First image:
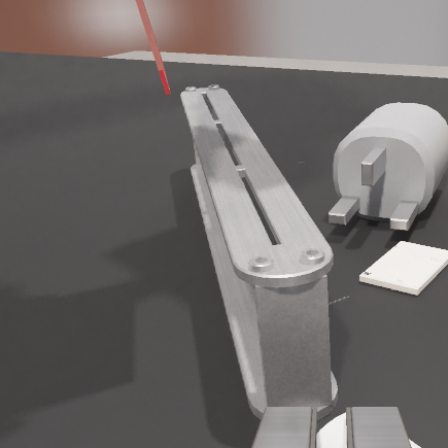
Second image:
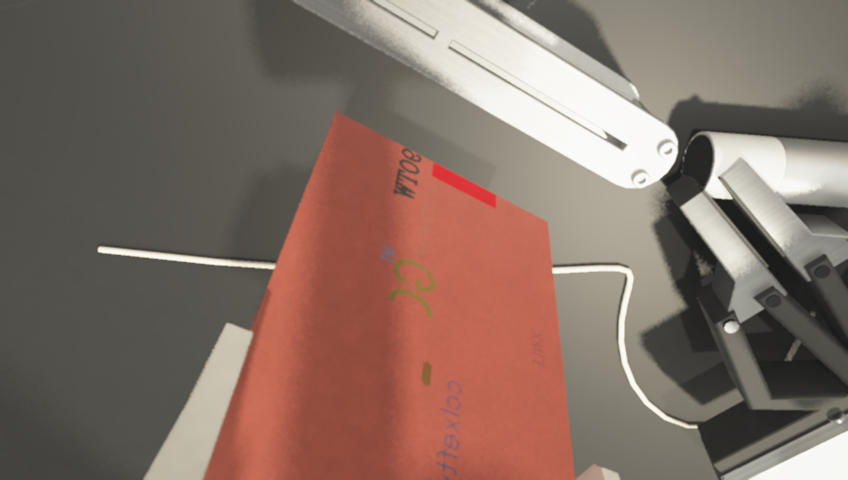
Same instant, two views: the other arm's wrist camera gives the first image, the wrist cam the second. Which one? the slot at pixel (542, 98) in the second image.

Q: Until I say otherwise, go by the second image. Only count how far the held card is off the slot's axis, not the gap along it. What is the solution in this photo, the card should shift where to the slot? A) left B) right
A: B
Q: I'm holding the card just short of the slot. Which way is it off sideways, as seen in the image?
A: Left.
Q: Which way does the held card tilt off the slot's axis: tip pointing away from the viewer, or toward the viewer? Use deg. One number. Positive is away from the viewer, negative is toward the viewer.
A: -7
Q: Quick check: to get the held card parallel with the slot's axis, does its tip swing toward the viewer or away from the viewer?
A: away
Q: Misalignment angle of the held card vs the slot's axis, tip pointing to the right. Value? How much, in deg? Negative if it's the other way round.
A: 7
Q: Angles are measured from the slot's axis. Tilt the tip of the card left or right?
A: Left
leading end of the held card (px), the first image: (164,74)
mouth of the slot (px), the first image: (256,201)
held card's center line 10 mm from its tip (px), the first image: (150,33)
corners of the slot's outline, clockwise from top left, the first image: (237,170), (244,169), (281,242), (272,244)
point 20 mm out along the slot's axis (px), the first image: (248,120)
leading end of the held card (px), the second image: (447,170)
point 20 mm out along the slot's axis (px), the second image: (557,130)
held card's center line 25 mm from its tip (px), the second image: (439,248)
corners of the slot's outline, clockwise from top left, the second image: (454,41), (626,144), (621,150), (450,48)
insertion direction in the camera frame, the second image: [0.00, -0.56, 0.83]
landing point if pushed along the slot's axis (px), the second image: (443,119)
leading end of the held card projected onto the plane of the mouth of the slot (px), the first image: (180,185)
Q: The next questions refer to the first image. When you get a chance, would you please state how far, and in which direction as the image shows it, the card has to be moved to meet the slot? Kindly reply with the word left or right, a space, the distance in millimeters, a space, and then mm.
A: right 18.8 mm
